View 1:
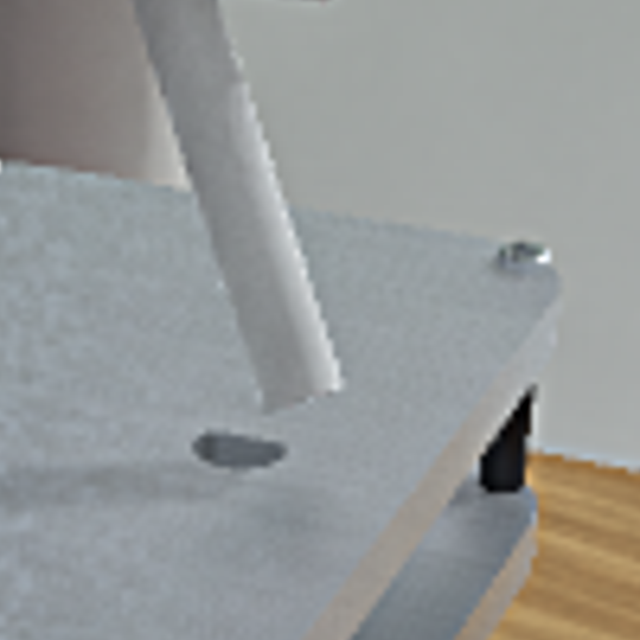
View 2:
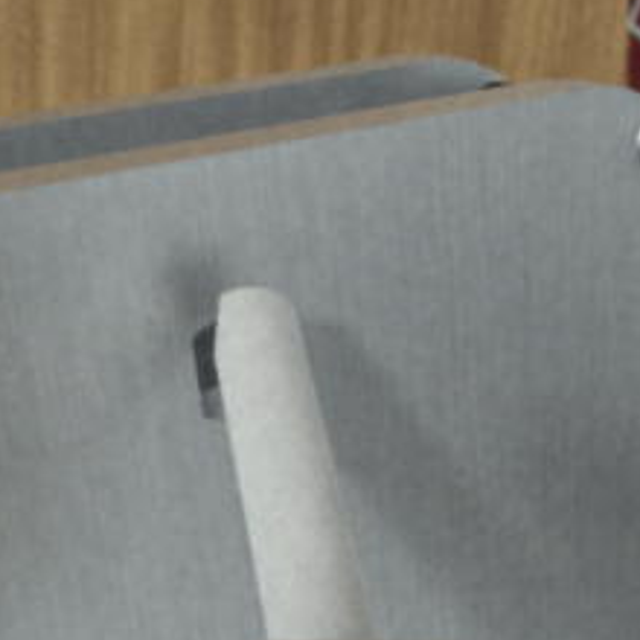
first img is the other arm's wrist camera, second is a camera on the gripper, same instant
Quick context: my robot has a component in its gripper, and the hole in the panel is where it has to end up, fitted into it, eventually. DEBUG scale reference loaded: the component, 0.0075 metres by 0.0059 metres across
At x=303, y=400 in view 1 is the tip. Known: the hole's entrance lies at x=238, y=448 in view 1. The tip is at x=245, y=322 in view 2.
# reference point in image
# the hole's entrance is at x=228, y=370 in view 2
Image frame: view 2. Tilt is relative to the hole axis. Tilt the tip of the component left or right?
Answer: Left
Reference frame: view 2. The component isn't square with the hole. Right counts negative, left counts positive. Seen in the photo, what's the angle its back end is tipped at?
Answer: 11.5°
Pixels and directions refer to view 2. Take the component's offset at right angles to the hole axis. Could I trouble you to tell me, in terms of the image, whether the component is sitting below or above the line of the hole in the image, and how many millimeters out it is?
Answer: Above, 6 mm
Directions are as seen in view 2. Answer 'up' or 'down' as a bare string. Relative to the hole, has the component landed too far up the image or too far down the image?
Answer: up
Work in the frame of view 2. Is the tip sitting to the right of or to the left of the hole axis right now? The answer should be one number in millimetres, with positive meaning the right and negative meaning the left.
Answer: -1
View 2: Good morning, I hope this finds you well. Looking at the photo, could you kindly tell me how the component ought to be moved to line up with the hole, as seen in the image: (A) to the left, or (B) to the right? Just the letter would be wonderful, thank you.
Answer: B
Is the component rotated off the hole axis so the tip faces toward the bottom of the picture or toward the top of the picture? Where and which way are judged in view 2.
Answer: up
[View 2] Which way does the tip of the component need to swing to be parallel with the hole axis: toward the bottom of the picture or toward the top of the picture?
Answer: down
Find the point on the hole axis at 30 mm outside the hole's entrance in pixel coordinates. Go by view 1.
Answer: x=254, y=146
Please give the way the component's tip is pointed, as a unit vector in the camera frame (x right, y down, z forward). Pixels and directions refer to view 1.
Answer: [0.31, 0.95, 0.02]
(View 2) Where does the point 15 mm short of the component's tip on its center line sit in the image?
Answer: x=280, y=482
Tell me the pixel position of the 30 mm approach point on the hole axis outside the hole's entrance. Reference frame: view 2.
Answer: x=408, y=521
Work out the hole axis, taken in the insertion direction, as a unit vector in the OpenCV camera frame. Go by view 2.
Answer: [-0.45, -0.37, 0.81]
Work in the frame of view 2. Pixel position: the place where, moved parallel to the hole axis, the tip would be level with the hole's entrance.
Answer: x=216, y=301
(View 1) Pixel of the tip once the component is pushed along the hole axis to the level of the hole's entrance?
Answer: x=300, y=460
